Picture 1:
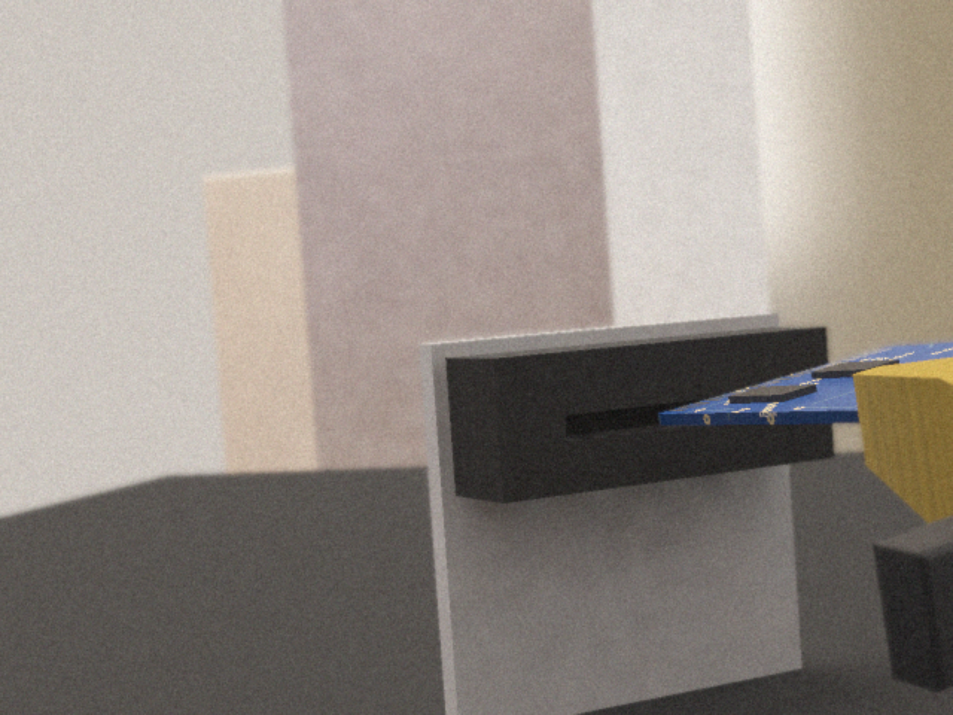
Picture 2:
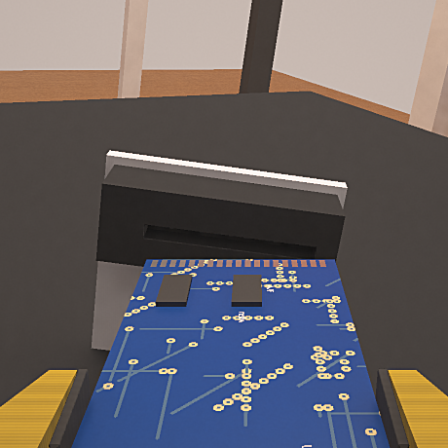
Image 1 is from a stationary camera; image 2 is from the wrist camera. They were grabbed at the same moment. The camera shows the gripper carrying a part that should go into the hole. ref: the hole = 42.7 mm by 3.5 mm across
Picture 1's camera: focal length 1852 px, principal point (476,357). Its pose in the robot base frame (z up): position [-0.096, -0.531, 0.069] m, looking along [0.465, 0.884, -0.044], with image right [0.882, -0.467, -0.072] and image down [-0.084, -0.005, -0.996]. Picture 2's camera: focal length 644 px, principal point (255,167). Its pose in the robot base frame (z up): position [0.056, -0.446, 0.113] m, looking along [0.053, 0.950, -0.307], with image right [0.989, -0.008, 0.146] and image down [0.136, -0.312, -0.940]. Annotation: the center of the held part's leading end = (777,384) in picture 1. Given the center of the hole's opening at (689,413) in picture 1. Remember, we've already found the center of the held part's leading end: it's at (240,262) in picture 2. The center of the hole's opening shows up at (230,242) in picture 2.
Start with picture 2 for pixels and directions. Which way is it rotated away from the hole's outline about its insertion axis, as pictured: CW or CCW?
CCW
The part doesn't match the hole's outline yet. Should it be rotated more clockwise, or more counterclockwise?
It should be rotated more clockwise.
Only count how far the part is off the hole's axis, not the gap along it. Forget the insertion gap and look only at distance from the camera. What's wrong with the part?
Too close to the camera.
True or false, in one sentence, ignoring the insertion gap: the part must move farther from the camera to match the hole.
True, it must move farther from the camera.
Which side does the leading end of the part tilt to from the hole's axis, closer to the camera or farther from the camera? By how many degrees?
3 deg farther
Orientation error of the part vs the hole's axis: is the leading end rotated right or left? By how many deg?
1 deg right
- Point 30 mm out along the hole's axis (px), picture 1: (814,420)
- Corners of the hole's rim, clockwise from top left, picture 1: (565,416), (802,389), (803,411), (567,440)
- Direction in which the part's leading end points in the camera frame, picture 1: [-0.45, 0.04, 0.89]
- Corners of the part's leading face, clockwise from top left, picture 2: (147,259), (333,259), (333,265), (147,266)
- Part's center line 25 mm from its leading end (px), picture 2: (237,319)
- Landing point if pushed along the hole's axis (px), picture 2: (241,227)
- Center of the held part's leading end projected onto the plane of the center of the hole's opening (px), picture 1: (699,382)
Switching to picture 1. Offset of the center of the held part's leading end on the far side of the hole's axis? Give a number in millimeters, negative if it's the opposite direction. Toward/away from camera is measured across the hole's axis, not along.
1.7
